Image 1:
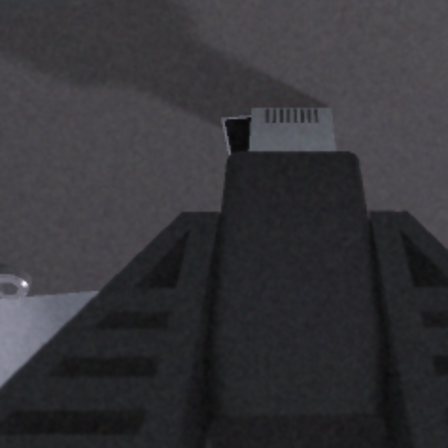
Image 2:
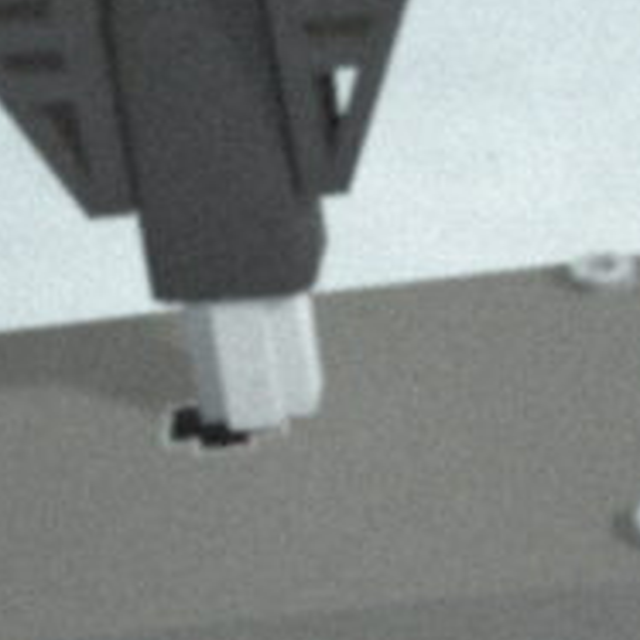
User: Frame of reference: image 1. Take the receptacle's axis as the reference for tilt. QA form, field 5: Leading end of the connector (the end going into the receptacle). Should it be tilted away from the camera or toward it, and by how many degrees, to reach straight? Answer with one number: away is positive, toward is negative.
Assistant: -4°
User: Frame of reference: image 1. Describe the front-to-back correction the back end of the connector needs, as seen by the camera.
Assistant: Leaning away from the camera
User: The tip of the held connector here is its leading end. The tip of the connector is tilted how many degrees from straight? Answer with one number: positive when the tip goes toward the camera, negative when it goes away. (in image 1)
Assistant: -4°
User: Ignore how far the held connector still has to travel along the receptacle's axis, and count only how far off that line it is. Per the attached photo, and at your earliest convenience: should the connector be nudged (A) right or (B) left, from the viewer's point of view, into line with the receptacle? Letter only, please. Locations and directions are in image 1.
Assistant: B
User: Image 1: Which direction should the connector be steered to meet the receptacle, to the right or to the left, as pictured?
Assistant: It should be steered to the left.
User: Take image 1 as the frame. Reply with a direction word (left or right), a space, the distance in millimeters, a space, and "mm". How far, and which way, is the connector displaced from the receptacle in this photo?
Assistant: right 3.6 mm
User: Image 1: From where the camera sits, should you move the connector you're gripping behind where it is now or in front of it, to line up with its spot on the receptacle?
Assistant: Behind
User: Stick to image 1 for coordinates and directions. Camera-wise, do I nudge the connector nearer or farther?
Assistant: farther
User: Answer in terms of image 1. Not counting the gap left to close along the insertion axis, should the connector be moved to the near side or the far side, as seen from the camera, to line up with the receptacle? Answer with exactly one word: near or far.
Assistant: far
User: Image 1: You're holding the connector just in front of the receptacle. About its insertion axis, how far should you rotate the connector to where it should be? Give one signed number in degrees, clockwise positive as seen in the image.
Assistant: -6°
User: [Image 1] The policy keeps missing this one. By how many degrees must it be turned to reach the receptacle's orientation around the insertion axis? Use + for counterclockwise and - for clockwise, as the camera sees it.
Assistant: 6°
